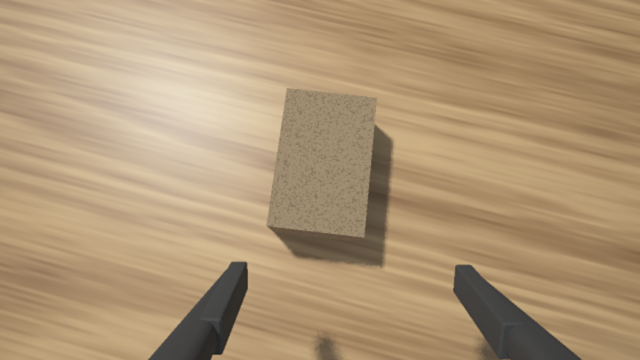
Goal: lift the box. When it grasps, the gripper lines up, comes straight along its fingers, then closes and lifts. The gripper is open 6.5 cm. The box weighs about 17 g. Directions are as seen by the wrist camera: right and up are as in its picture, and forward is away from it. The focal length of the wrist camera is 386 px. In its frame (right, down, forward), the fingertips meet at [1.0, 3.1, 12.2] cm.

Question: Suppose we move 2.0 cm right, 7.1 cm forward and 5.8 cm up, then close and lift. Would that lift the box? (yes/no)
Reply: no

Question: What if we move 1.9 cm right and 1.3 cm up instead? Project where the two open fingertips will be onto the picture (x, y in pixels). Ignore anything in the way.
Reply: [308, 232] and [514, 235]

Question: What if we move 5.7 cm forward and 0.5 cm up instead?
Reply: [270, 234] and [411, 236]
